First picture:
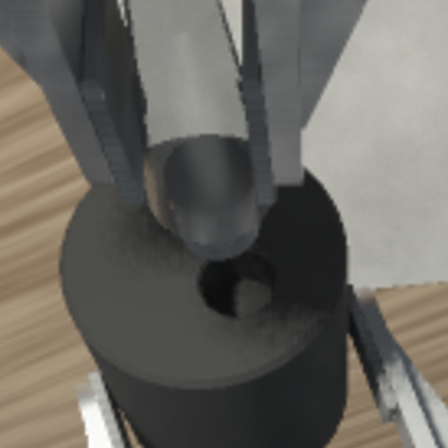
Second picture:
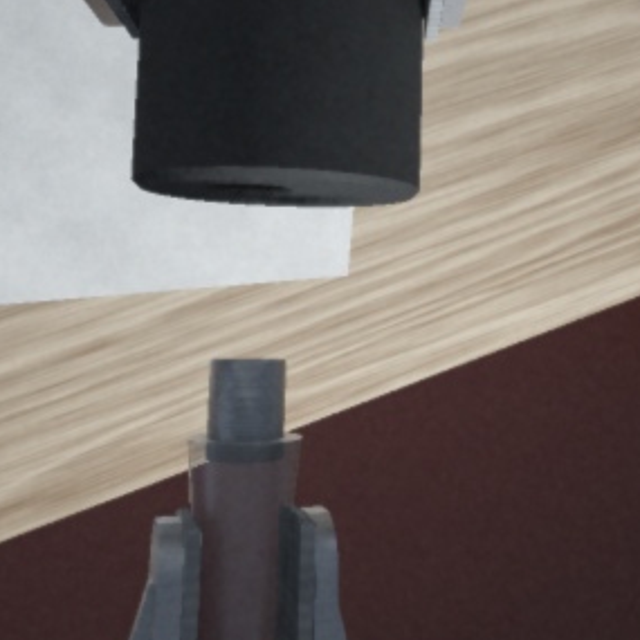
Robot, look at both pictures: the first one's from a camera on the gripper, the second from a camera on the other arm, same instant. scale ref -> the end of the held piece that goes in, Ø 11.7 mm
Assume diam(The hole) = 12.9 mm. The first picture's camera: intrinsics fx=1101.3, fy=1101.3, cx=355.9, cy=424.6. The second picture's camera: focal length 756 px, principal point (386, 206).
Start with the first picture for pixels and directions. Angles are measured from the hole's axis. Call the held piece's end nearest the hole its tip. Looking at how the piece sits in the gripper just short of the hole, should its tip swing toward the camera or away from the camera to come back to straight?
Its tip should swing 5° toward the camera.
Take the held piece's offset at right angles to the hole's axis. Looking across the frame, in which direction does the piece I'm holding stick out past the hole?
To the left.
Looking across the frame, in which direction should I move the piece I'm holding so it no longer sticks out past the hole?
To the right.
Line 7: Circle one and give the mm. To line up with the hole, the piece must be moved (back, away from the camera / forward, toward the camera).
Back, away from the camera, 5.2 mm
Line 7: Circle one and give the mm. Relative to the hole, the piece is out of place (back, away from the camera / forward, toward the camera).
Forward, toward the camera, 5.2 mm
